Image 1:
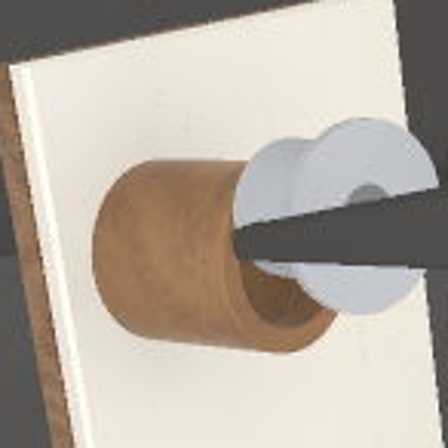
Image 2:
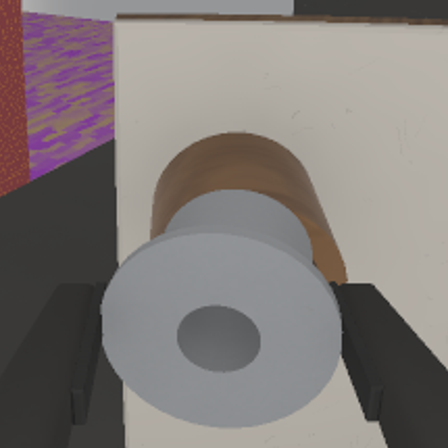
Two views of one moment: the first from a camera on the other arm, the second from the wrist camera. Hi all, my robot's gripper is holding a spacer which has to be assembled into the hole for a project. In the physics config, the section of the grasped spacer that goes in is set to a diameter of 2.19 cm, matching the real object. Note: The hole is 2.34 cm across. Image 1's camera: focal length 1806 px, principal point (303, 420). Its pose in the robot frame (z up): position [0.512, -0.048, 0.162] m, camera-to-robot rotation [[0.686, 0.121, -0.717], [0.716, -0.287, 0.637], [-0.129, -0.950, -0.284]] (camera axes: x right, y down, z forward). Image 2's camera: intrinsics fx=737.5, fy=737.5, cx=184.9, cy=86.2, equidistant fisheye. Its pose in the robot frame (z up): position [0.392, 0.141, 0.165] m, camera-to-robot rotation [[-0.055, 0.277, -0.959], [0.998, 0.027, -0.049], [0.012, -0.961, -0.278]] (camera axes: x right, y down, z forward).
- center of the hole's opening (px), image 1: (290, 258)
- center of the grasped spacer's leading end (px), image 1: (289, 206)
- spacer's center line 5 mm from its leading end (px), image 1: (308, 209)
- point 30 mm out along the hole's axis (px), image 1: (432, 266)
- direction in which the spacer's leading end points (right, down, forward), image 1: [-0.60, -0.17, 0.78]
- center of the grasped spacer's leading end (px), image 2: (236, 257)
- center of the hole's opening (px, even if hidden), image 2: (247, 297)
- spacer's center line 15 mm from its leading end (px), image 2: (223, 317)
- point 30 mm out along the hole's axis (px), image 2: (267, 428)
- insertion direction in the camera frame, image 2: [-0.01, -0.28, 0.96]
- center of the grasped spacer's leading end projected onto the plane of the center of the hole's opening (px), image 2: (234, 245)
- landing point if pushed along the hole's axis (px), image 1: (272, 206)
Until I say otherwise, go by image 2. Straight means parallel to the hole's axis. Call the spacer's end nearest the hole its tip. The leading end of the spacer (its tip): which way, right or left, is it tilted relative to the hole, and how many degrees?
Right, 10.0°
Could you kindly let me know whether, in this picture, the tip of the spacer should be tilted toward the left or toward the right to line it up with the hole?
The tip should be tilted toward the left.
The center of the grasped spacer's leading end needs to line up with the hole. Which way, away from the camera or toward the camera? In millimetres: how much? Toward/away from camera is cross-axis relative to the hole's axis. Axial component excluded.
away, 9 mm
